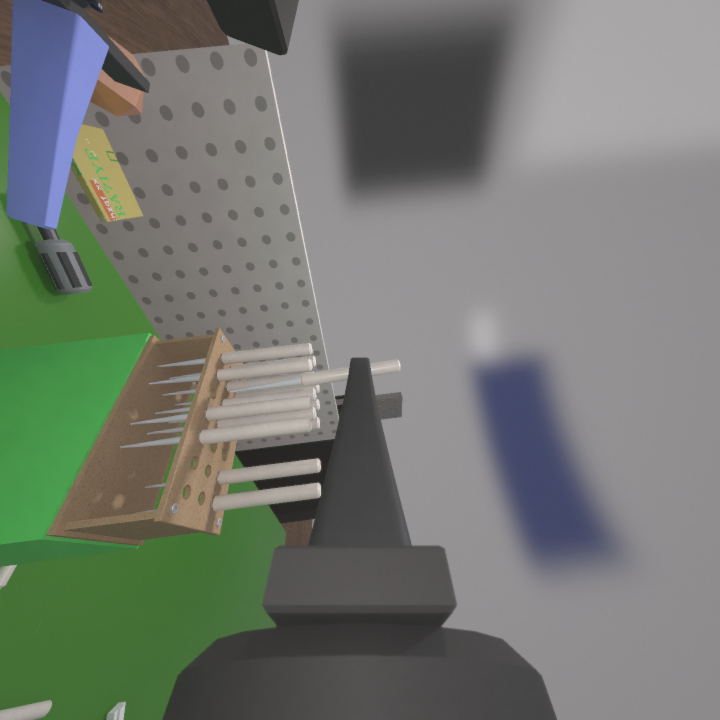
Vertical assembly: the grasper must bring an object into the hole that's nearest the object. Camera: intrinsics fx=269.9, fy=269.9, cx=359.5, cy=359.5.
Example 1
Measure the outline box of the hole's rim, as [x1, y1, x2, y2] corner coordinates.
[210, 388, 216, 399]
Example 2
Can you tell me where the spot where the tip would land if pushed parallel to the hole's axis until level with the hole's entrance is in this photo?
(211, 394)
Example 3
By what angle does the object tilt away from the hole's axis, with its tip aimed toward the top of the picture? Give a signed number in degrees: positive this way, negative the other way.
-2
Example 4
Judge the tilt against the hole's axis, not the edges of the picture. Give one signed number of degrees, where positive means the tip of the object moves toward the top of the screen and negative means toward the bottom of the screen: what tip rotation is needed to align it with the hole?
2
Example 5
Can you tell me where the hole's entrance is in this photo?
(213, 394)
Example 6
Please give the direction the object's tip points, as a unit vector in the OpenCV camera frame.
[-0.99, 0.15, -0.01]
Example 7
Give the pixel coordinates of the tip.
(230, 391)
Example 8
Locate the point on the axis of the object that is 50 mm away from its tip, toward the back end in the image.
(311, 379)
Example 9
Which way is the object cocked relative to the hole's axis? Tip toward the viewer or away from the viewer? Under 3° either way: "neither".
neither
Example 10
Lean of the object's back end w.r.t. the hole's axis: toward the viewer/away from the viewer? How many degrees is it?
Toward, 1°
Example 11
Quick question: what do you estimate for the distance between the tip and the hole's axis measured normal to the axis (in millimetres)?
2 mm
